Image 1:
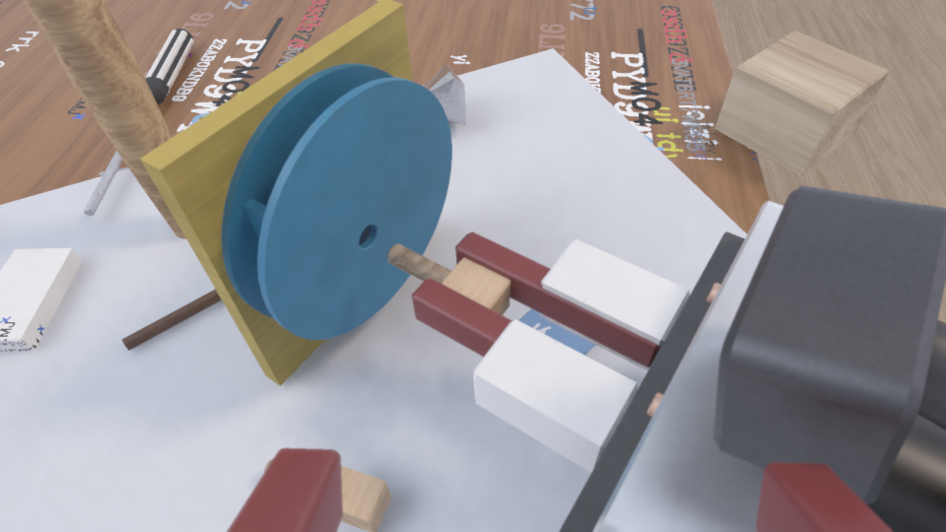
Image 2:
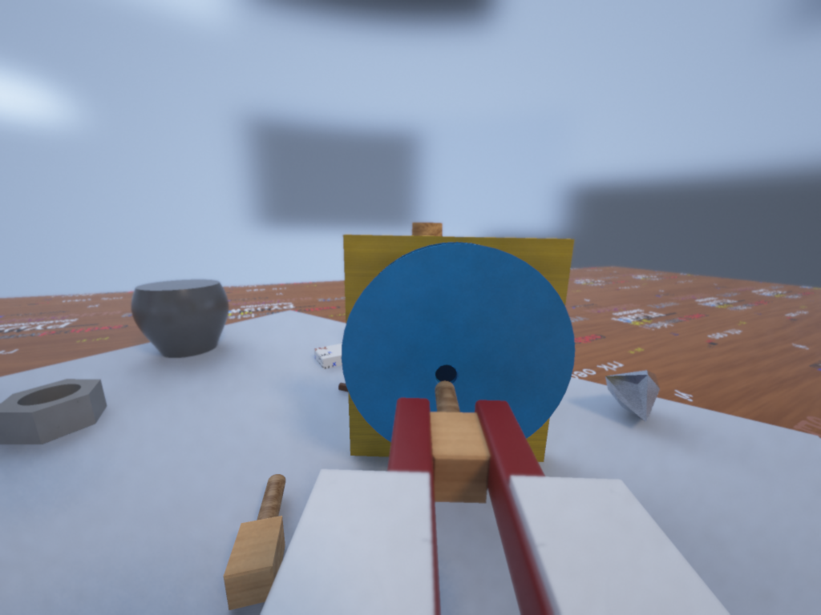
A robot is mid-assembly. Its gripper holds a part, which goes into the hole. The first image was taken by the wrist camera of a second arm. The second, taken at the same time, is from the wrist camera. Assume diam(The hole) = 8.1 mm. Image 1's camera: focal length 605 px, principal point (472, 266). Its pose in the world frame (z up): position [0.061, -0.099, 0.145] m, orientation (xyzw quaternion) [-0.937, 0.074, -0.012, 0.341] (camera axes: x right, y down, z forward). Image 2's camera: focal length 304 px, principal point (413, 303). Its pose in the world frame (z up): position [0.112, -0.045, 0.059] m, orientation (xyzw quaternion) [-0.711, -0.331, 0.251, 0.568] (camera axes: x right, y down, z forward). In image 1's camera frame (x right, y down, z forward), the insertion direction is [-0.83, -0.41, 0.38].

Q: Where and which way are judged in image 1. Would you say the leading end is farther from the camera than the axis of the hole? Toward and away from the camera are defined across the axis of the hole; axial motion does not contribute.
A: no
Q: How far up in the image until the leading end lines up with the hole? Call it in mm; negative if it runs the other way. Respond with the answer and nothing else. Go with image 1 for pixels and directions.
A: 0.9
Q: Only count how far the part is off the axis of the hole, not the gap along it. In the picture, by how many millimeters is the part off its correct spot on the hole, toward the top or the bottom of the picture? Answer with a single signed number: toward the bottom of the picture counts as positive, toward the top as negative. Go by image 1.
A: +0.9 mm
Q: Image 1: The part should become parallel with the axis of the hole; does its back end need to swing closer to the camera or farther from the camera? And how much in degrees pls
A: 1° closer
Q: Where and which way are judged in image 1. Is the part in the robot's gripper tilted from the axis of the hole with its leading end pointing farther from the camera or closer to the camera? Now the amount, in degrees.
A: 1° closer
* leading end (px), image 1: (392, 252)
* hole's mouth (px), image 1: (368, 236)
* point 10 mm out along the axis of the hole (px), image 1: (393, 250)
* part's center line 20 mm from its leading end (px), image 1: (446, 280)
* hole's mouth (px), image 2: (446, 375)
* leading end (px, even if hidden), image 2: (444, 388)
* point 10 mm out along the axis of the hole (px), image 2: (448, 389)
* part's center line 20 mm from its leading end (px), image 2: (451, 426)
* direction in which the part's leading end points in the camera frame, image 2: [0.01, -0.24, 0.97]
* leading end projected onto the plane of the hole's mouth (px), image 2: (442, 373)
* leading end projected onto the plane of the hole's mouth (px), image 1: (365, 238)
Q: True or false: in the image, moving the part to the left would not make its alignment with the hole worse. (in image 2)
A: False
